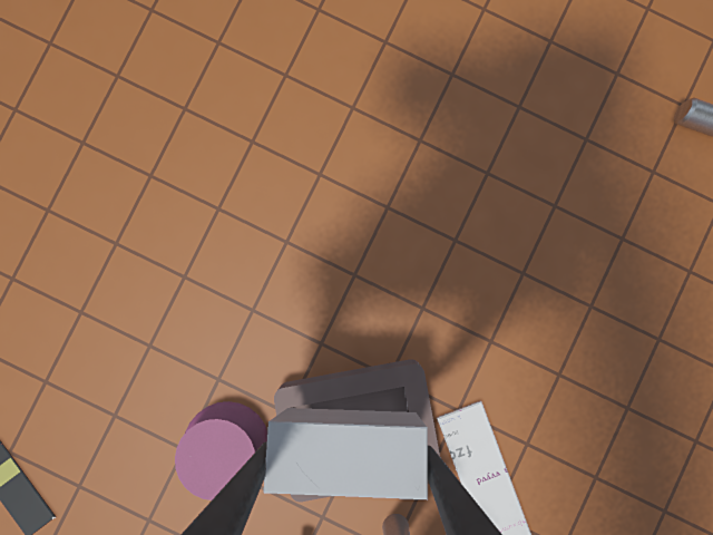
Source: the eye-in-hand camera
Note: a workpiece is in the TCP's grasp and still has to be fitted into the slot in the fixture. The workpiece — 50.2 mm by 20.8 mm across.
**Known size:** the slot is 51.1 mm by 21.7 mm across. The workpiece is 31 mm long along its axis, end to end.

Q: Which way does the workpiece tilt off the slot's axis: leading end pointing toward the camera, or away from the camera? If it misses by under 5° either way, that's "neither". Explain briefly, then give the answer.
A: If it were straight, the workpiece would be seen about 21° from end-on
It's seen about 12° from end-on
Its tail end leans 21 - 12 = 9° toward the camera, so its leading end points away from the camera
So: Away
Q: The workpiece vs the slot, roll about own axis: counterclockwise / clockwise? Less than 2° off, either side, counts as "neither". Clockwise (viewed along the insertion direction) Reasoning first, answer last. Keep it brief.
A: Across its leading end, its midline runs from (286, 435) to (415, 440)
Matched to the slot, that would run from (286, 450) to (414, 426)
So it's rolled about 12° clockwise
So: Clockwise
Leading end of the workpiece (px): (350, 438)
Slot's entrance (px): (350, 422)
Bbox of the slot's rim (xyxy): [288, 386, 413, 458]
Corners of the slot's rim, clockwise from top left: (288, 408), (404, 386), (413, 436), (296, 458)
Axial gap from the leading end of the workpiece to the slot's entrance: 18.1 mm
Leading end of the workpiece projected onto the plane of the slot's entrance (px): (351, 421)
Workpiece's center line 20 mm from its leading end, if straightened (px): (349, 461)
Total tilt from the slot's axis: 10°
